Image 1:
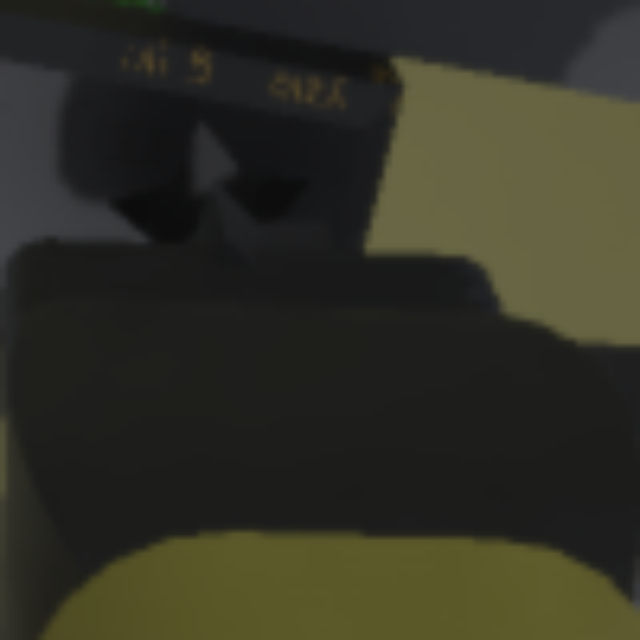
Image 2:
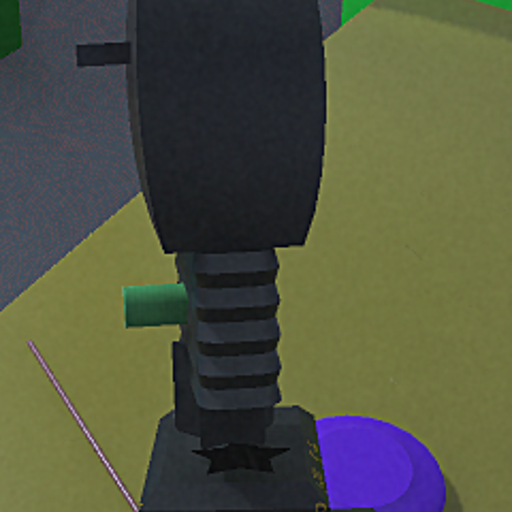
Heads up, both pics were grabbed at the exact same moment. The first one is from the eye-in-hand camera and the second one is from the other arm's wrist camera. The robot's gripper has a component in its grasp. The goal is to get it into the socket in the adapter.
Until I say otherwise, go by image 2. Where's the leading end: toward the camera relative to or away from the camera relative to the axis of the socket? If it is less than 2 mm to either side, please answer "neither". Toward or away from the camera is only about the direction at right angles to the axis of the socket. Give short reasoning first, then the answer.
Image 2: leading end at (227, 433), socket at (240, 456)
Image 1: leading end at (236, 271), socket at (212, 223)
Let g be the gap along the axis, d the offset away from image 2's camera, and s the offset to the right in image 2
s ≈ -1.5 mm
In image 2 it looks 2.7 mm out along the axis: 0.92 g + 0.38 d = 2.7
In image 1 it looks 0.7 mm across the axis (right is positive): -0.91 d + 0.41 s = 0.7
Solving: g = 3.5 mm, d = -1.4 mm
=> neither

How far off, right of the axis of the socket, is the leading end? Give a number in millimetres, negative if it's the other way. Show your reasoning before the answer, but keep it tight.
Leading end at (227, 433), socket at (240, 456)
Gap along the axis ≈ 3.5 mm
Pushed straight in, it lands at (228, 461)
Its miss has a component of 12.7 px left
Scale that way ≈ 8.53 px/mm
Offset = 12.7 / 8.53 = 1.5 mm
=> -1.5

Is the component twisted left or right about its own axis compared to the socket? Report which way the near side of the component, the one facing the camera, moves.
Right
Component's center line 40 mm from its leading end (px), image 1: (305, 569)
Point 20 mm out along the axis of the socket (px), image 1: (242, 349)
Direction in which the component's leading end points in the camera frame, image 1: [-0.07, -0.34, 0.94]
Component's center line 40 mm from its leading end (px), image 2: (214, 79)
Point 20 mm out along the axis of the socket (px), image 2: (236, 290)
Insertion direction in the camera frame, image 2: [0.05, 0.96, 0.28]
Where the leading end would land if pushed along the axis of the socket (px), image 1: (231, 250)
